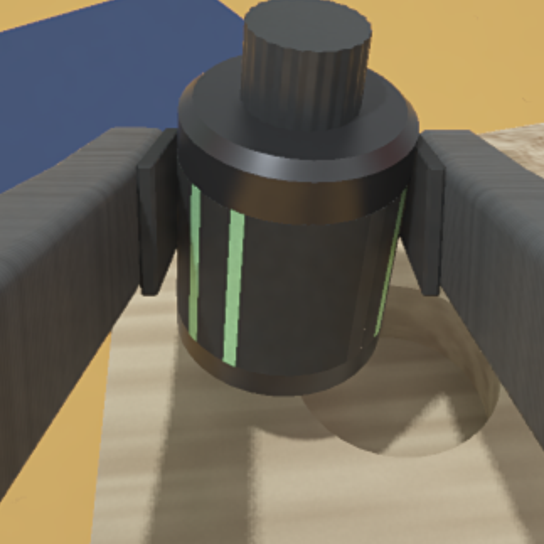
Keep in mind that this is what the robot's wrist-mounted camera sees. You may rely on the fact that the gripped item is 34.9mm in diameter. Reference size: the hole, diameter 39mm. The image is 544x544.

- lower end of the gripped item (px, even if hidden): [278, 323]
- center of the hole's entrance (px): [396, 363]
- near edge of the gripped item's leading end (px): [268, 393]
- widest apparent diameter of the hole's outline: 209 px
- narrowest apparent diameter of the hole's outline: 169 px
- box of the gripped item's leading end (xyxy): [189, 263, 366, 394]
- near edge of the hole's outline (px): [396, 457]
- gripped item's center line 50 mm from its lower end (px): [304, 67]
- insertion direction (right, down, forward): [-0.02, 0.79, 0.61]
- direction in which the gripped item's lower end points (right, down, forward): [-0.09, 0.83, 0.55]
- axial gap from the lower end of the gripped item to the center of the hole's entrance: 0.0154 m
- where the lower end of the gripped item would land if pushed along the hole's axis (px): [278, 377]
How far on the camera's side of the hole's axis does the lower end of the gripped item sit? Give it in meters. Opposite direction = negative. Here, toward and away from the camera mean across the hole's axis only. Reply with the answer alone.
0.0054
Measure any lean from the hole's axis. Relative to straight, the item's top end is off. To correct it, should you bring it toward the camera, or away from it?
toward
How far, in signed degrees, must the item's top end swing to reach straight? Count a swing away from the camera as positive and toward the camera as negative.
-5°
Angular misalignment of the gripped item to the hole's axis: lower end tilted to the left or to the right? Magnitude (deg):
left, 4 degrees
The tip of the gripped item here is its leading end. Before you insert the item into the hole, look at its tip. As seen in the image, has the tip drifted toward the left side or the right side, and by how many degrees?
The left side, 4 degrees
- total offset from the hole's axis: 0.0223 m
